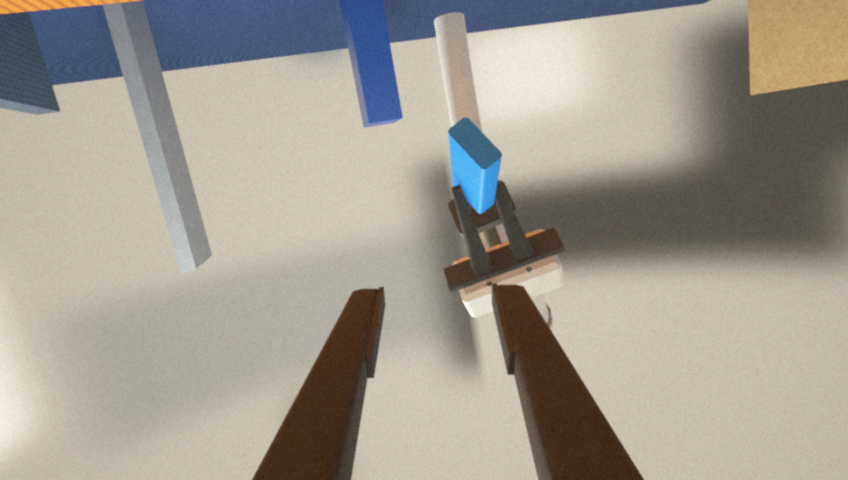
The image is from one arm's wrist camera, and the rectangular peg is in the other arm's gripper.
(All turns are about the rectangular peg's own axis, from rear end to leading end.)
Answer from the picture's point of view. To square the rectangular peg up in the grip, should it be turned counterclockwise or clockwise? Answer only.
clockwise
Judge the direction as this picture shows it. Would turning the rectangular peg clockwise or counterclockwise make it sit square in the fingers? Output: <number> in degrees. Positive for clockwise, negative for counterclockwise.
20
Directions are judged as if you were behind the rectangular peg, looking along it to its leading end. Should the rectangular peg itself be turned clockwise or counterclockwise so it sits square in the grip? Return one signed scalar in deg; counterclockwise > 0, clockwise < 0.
20
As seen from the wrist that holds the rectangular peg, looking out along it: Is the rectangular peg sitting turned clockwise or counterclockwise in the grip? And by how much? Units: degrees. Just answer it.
20 degrees clockwise
